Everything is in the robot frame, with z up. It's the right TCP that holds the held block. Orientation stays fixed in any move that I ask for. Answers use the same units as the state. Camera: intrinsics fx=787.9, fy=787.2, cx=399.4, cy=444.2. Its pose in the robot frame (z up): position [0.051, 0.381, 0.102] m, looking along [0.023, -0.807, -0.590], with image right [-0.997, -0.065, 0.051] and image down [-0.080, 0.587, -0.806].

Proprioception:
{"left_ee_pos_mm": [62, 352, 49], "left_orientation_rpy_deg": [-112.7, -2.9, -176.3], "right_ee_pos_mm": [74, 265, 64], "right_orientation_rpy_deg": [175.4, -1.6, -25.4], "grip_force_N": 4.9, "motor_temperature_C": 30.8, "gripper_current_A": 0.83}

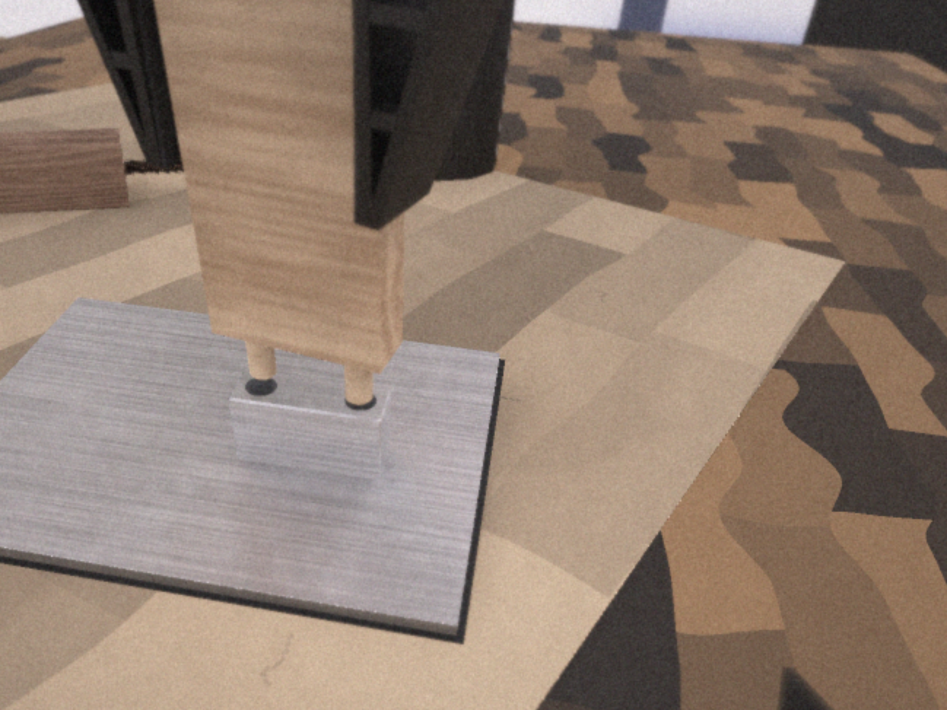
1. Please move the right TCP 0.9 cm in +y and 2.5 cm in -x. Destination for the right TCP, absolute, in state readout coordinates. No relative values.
[49, 274, 64]

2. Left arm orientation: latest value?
[-112.7, -2.9, -176.3]
